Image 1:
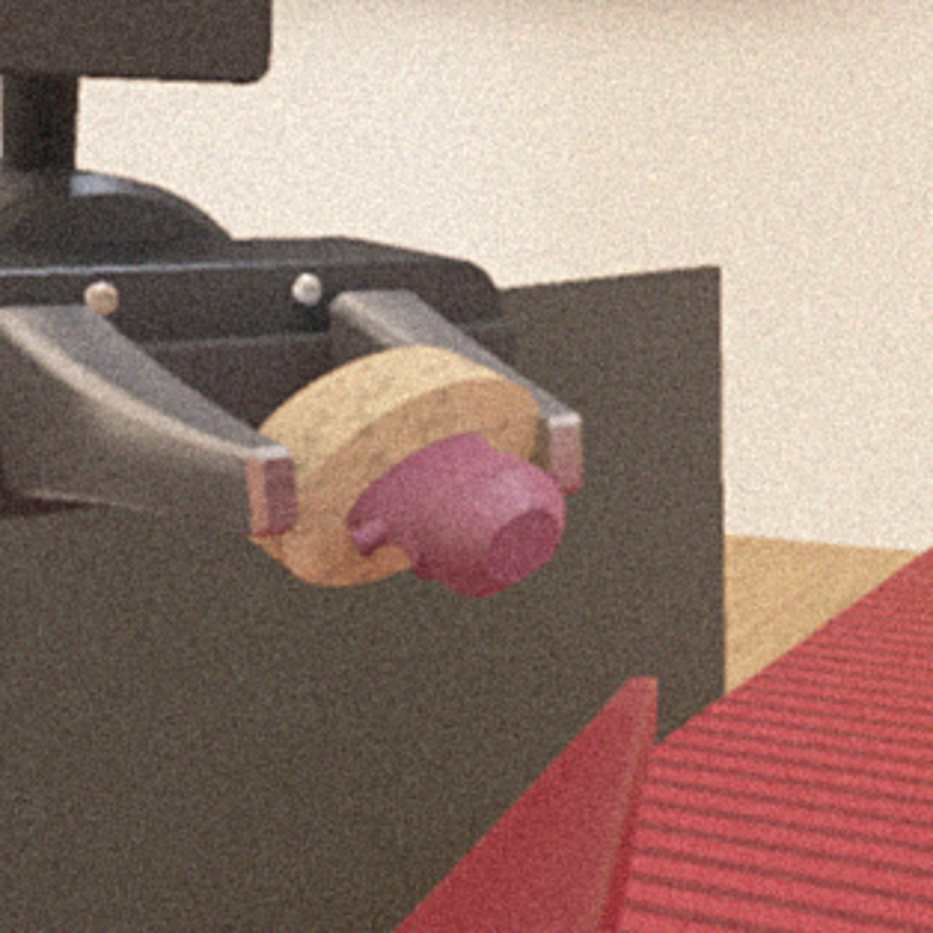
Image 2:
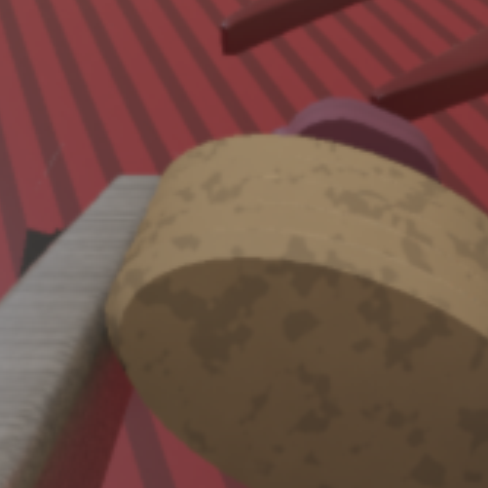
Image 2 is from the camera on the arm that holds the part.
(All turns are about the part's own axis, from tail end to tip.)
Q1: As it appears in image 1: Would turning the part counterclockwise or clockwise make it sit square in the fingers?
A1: clockwise
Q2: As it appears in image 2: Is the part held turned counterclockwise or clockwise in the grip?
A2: clockwise
